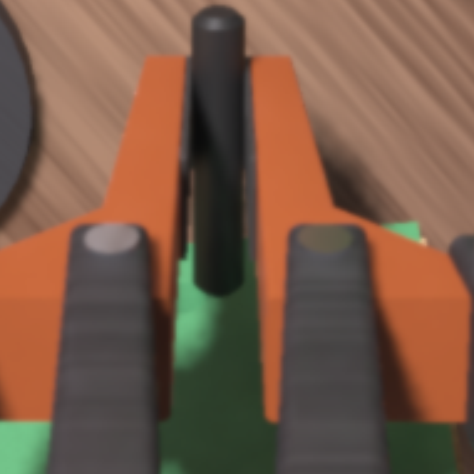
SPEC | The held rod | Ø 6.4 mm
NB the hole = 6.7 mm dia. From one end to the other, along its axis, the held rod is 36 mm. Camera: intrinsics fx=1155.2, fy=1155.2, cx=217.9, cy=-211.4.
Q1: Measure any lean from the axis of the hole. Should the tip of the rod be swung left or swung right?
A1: It should be swung right.
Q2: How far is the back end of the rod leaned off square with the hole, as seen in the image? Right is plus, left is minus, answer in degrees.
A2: 9°
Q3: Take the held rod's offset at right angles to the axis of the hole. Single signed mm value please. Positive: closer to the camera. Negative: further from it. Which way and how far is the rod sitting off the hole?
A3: 7.3
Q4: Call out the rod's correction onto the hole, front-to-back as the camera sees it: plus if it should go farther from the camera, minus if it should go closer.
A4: +7.3 mm
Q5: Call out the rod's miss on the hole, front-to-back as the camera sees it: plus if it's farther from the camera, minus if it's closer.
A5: -7.3 mm
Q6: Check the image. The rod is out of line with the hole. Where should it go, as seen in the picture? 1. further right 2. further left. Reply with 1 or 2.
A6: 2
